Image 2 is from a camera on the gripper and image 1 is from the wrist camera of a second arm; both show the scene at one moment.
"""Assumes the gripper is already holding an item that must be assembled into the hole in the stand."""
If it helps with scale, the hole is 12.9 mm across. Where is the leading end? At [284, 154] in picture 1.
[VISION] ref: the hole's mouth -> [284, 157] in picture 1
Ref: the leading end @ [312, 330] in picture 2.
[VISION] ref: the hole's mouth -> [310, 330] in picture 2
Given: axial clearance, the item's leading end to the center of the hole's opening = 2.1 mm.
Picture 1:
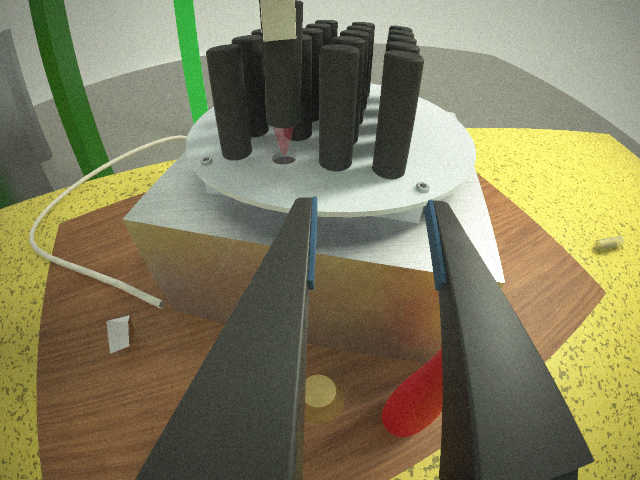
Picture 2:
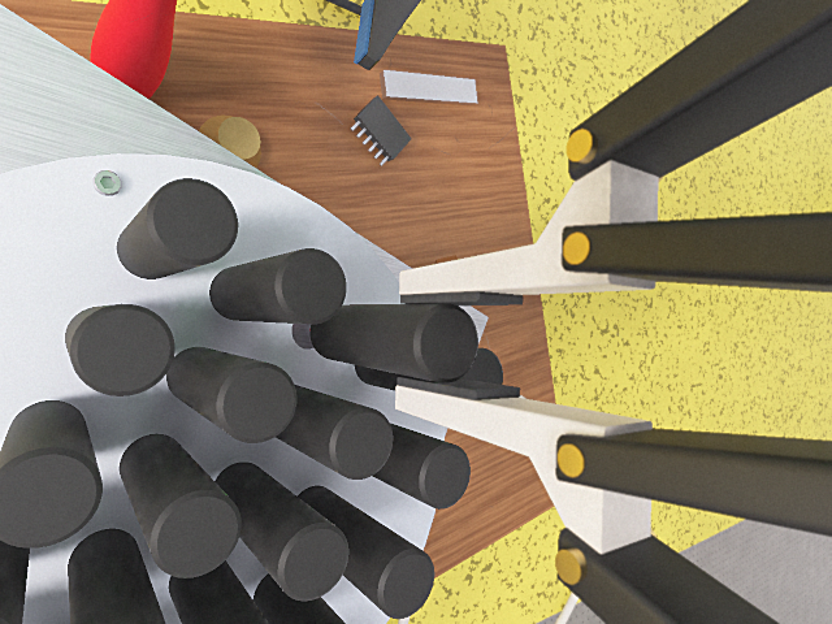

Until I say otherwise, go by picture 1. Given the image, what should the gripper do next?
It's lined up and straight, so slide it straight in.
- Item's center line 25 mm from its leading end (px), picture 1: [283, 109]
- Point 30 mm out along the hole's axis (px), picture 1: [281, 103]
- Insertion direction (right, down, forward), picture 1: [-0.01, 0.70, 0.71]
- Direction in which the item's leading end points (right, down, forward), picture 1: [-0.04, 0.71, 0.70]
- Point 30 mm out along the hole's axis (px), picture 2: [352, 333]
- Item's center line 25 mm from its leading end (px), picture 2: [344, 333]
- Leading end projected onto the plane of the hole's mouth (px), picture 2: [310, 329]
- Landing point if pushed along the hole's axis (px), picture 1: [284, 158]
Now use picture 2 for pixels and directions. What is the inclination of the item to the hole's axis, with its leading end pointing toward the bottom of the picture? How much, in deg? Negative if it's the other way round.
-1
